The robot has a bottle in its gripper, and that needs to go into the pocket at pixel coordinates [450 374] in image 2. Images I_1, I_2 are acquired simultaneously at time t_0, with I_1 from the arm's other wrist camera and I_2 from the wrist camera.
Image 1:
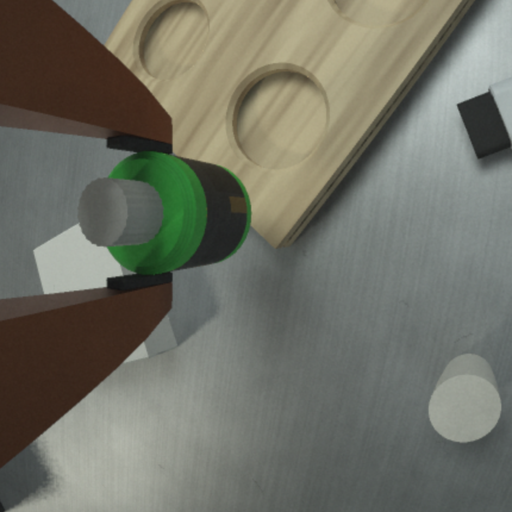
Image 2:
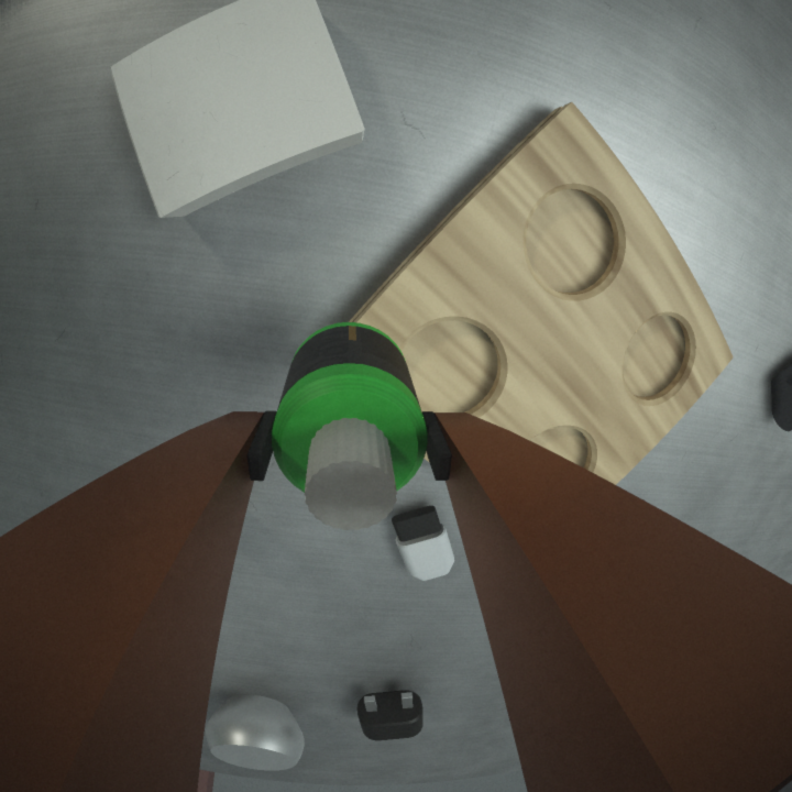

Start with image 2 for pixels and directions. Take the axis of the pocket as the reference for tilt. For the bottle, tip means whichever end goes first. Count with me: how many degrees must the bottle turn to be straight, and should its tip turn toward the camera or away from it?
3 degrees, away from the camera.
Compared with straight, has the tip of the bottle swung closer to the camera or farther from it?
closer
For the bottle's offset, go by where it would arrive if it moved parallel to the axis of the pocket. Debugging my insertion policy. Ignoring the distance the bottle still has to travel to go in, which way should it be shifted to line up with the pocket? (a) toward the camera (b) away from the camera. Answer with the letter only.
b
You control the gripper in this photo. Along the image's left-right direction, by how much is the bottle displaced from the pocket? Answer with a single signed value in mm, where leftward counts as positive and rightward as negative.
+26 mm
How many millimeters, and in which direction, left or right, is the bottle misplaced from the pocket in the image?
26 mm, left
